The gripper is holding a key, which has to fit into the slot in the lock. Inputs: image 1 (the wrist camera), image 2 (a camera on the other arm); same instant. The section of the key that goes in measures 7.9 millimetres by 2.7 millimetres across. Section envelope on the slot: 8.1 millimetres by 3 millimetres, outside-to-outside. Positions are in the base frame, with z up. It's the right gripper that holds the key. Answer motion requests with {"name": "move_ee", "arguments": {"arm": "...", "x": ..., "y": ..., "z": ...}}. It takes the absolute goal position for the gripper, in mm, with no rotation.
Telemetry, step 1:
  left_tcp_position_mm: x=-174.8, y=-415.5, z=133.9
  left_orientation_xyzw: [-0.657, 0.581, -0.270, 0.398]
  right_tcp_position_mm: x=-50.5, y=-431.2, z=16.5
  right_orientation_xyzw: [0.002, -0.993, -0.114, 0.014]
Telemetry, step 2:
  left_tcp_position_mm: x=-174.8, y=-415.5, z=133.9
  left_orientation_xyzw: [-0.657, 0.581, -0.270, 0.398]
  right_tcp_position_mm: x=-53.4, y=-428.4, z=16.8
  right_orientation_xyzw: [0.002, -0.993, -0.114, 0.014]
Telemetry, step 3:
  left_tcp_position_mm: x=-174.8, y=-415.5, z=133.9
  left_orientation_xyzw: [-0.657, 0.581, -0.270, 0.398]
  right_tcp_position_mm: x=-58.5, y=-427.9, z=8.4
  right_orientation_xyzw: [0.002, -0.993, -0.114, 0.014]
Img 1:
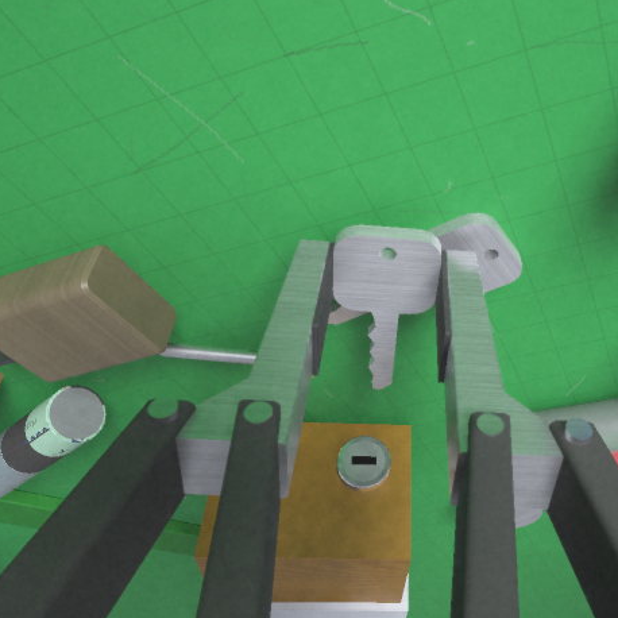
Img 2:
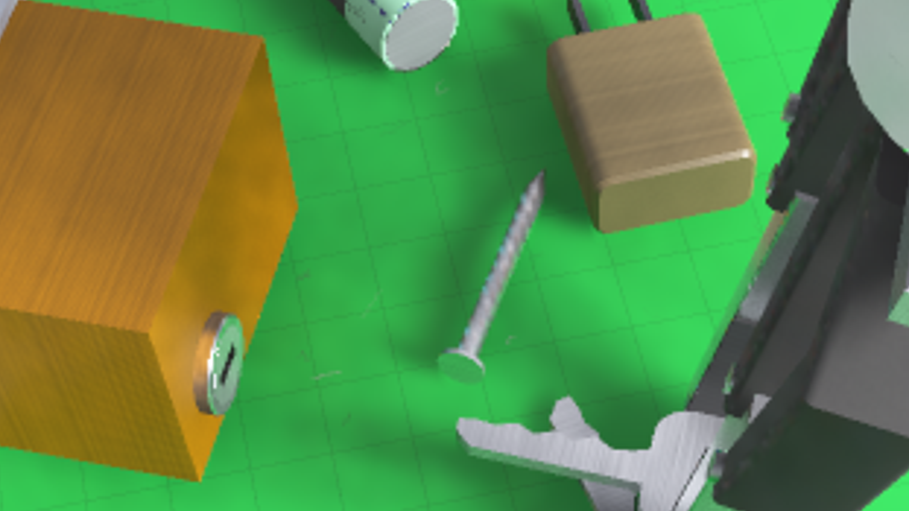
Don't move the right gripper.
{"name": "move_ee", "arguments": {"arm": "right", "x": -58.5, "y": -427.9, "z": 8.4}}
